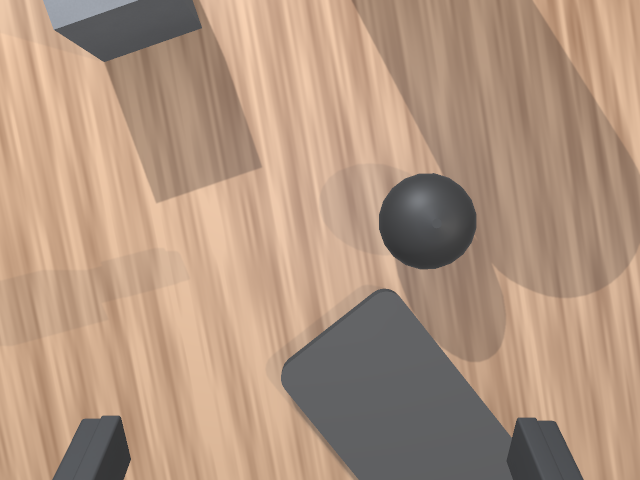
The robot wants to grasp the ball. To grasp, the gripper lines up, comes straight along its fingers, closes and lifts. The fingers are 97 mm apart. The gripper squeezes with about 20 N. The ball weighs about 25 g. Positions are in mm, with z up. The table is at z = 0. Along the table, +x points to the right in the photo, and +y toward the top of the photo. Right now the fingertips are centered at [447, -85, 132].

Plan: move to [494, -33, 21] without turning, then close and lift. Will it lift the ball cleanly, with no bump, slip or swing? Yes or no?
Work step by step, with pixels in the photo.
Open fingertips: [315, 219] and [532, 220]
Their height above the table: 21 mm
Way in: clear.
The fingers overlap it by 22 mm from their tips.
Width at the pads: 42 mm
Once gripped, the pads press on it head-on.
Weight: about 25 g
Center of mass: [426, 221]
The pads can hold that.
Answer: Yes

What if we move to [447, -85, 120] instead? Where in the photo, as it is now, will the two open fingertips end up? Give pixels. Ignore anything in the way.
[142, 418] and [495, 420]

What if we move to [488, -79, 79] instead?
[297, 356] and [576, 357]

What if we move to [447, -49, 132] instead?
[123, 299] and [514, 301]
